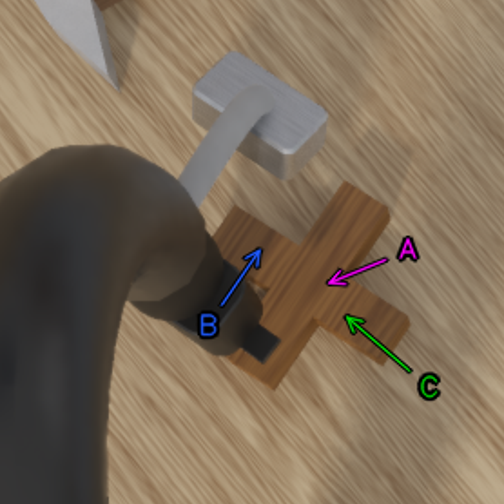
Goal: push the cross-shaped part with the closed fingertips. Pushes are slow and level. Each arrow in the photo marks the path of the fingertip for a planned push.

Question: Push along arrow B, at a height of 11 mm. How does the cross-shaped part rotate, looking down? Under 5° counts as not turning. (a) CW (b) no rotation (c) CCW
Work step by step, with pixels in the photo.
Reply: The push goes from [221, 305] to [259, 250].
In the photo, it goes mostly up.
The center of mass is at [309, 286].
The push's line passes left of the center of mass.
Pushing up, left of the center of mass, turns it clockwise.
Answer: a
